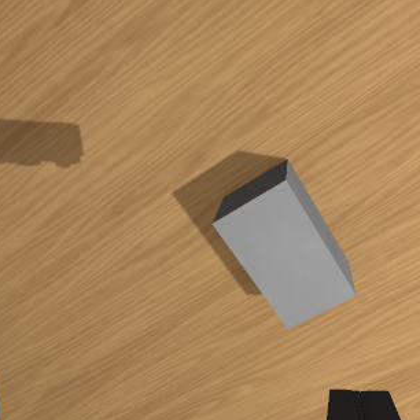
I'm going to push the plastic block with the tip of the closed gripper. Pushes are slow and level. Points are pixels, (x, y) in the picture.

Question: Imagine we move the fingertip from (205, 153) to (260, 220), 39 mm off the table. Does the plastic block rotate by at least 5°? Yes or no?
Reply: No

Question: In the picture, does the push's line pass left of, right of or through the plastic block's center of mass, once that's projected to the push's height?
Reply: Through it

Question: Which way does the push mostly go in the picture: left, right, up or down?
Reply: down
